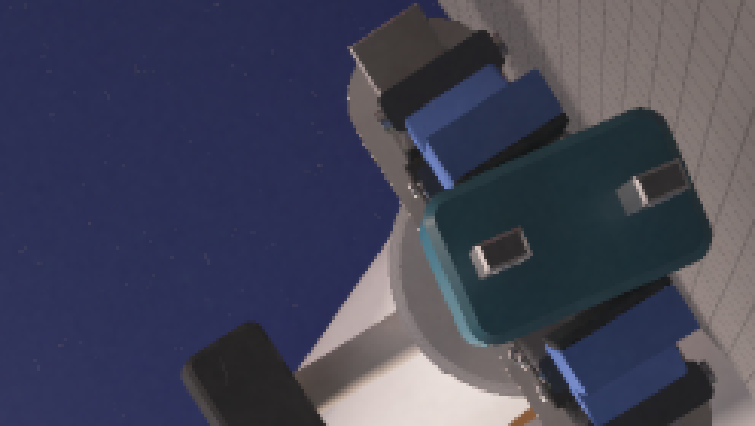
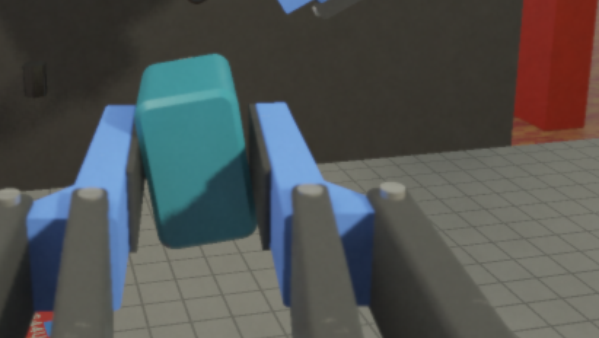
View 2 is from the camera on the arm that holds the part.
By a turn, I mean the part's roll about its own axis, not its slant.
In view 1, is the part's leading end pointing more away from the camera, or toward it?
toward
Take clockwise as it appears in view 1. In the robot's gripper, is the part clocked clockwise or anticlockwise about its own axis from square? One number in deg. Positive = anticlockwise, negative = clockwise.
-9.0
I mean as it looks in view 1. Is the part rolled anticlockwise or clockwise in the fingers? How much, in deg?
9.0° clockwise
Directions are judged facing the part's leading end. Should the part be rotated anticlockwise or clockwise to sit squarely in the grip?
anticlockwise
